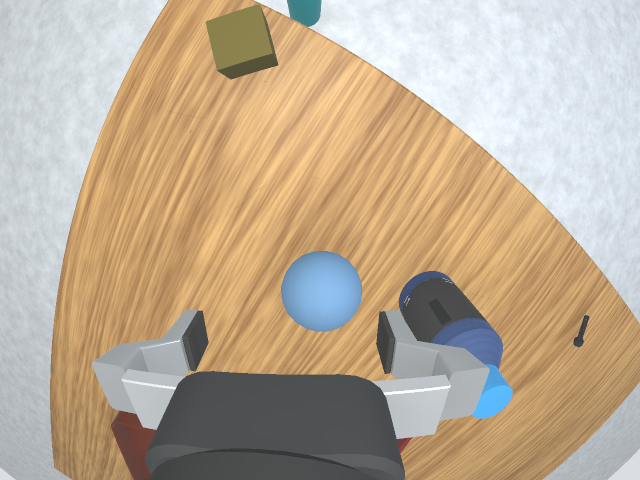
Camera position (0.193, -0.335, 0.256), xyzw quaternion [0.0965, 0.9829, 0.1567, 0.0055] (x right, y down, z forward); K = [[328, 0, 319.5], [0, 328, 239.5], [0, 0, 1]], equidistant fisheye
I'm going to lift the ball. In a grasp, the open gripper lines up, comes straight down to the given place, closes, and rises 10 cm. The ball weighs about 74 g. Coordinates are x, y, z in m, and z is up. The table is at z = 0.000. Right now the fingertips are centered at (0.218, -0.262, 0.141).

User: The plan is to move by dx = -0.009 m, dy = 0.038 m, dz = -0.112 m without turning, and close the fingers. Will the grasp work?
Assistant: Yes.
